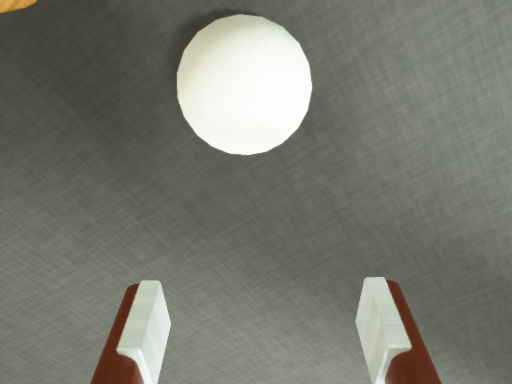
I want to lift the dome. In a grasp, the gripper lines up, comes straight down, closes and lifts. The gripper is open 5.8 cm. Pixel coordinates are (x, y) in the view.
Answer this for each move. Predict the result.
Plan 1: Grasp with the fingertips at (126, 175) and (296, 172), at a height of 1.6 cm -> A finger catches its edge, and pushes it aside.
